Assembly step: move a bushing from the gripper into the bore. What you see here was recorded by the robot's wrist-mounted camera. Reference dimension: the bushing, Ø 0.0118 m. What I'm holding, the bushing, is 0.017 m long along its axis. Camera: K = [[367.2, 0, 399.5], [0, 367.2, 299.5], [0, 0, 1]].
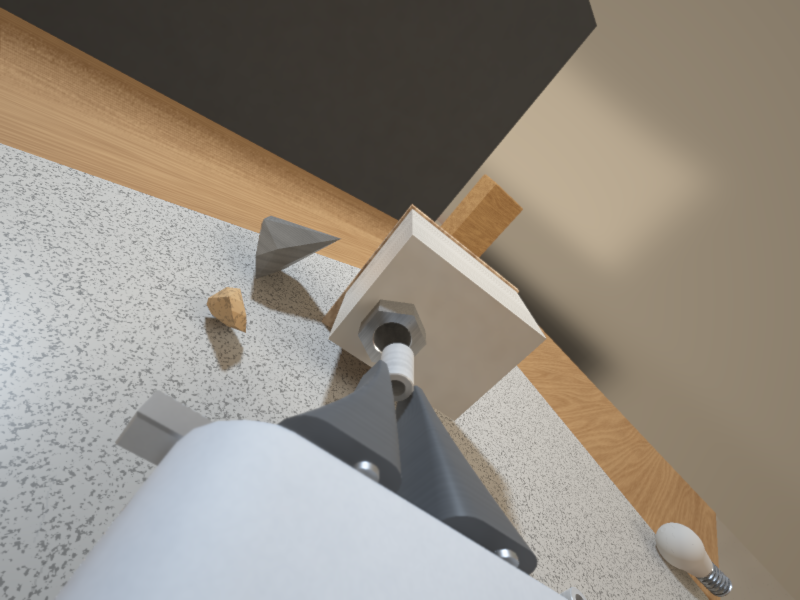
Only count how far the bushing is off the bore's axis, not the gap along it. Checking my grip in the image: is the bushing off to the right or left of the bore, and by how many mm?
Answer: Right, 2.6 mm
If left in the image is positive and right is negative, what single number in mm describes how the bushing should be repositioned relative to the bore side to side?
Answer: +2.6 mm
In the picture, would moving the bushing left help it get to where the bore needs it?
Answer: Yes
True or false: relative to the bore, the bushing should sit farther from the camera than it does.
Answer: True
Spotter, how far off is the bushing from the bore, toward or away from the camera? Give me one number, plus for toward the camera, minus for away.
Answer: +2.7 mm
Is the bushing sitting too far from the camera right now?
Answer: No
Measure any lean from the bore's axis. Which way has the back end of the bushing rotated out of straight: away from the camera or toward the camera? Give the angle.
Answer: Away from the camera, 2°
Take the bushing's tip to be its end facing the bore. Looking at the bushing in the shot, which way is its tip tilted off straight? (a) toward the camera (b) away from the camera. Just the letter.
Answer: a
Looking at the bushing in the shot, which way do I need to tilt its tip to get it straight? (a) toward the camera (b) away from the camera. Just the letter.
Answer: b
